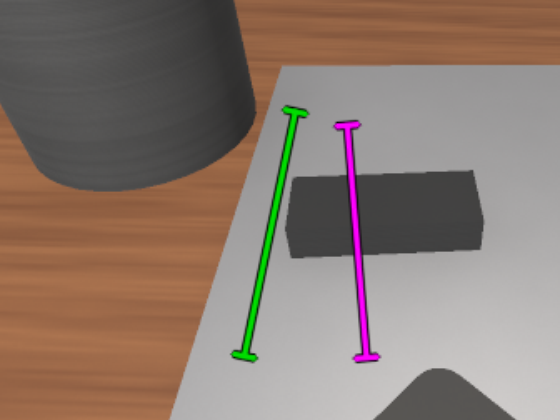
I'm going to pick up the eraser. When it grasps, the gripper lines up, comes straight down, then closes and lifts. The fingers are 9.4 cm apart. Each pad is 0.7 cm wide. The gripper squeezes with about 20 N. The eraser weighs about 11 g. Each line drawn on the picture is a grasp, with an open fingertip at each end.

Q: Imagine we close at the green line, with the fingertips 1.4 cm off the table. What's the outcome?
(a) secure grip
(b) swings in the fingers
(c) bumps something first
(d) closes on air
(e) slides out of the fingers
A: d
